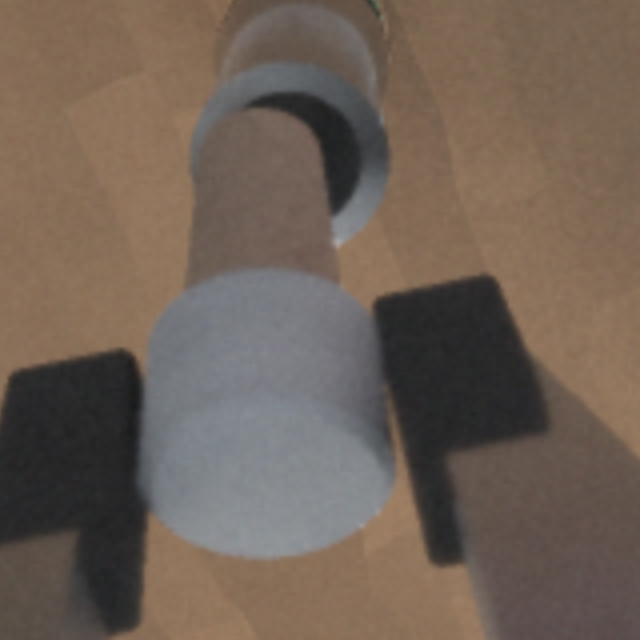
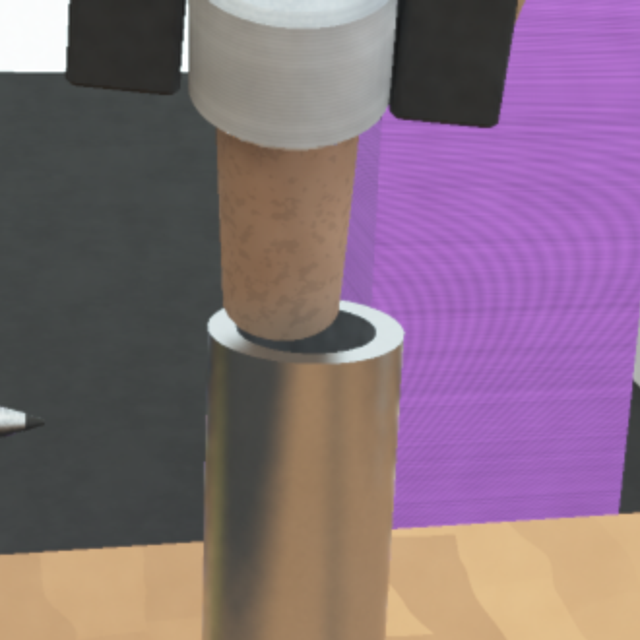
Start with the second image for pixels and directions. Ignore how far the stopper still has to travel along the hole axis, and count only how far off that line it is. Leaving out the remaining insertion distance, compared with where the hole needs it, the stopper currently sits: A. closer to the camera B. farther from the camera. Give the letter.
B

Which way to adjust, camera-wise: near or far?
Near.

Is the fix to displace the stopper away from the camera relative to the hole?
No

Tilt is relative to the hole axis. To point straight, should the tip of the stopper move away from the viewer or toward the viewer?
toward

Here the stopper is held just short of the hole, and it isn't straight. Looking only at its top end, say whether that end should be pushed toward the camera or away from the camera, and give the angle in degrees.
Away from the camera, 22°

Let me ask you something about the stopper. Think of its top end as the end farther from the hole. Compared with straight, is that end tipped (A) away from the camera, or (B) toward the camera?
B

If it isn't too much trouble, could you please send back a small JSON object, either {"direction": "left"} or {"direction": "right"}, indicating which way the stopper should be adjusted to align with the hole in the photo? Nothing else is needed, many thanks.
{"direction": "right"}
